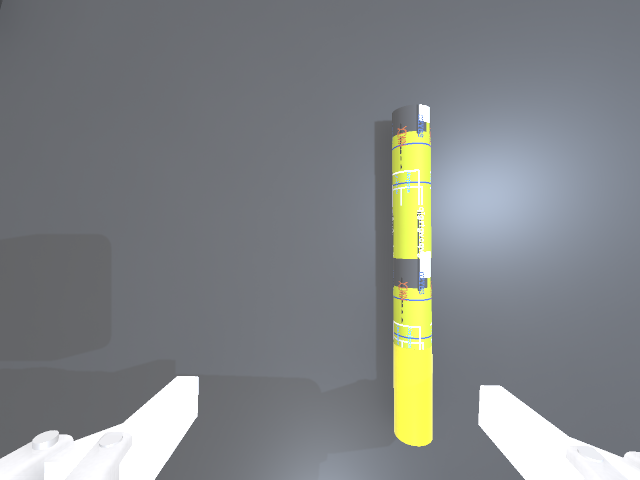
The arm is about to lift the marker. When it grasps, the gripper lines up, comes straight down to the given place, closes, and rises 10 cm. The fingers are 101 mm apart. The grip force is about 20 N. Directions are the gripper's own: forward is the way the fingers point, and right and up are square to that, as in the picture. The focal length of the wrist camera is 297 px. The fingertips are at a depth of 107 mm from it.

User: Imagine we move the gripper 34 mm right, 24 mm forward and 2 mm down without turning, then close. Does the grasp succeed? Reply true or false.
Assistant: true

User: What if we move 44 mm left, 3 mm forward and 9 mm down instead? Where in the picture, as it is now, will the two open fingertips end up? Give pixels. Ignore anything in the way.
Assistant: [79, 412] and [354, 420]

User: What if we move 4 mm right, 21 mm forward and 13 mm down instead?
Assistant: [227, 399] and [460, 407]

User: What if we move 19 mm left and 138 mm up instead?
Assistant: [154, 4] and [441, 15]

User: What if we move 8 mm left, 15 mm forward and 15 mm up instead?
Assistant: [194, 338] and [440, 346]

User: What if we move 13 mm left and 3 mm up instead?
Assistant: [161, 387] and [443, 396]
